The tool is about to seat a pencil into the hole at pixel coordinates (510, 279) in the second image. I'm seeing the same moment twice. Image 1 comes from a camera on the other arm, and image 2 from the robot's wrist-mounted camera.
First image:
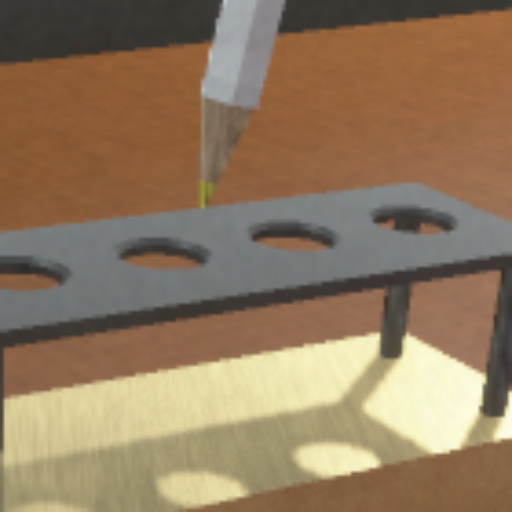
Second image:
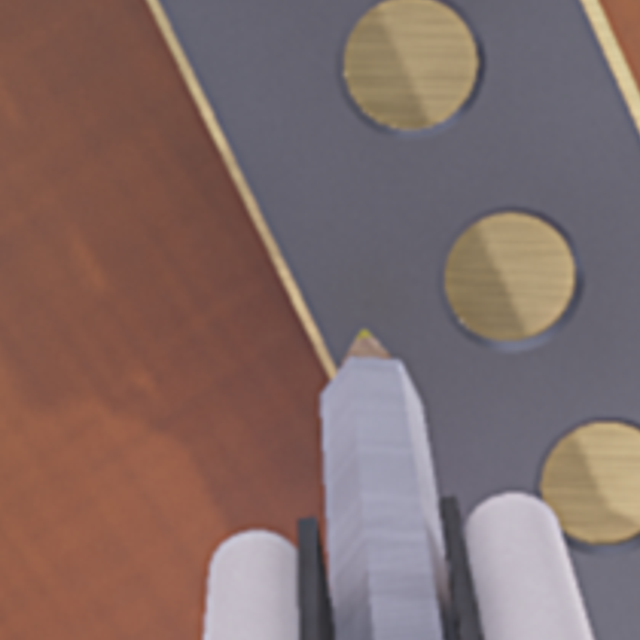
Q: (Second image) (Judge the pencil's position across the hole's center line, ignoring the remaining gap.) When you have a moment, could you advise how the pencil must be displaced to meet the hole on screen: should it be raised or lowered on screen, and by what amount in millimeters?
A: Raised, 4 mm
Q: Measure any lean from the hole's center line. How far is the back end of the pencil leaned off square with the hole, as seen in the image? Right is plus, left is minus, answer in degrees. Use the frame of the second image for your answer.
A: 3°
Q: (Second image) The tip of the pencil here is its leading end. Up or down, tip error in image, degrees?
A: Up 10°
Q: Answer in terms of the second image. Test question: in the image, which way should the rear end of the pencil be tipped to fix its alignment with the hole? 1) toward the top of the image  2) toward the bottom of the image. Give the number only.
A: 1
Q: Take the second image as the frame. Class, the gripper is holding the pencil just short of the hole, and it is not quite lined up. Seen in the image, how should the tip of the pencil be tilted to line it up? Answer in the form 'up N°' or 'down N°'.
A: down 10°
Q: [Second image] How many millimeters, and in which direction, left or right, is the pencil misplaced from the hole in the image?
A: 16 mm, left
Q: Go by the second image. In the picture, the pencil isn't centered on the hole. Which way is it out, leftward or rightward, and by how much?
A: Leftward, 16 mm
